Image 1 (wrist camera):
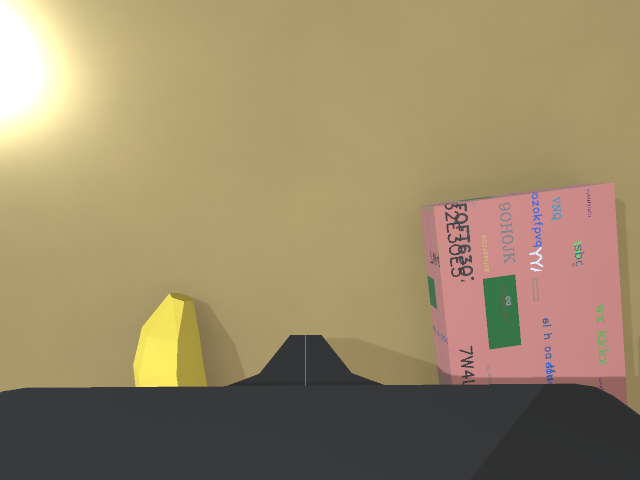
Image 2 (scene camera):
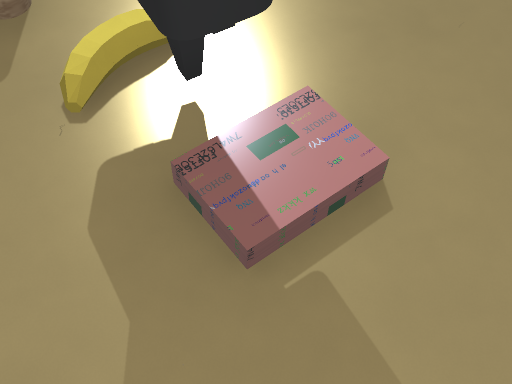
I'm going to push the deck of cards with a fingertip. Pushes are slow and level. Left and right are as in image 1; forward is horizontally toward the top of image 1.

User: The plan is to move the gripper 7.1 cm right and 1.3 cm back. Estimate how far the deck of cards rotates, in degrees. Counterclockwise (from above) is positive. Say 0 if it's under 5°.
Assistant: 22
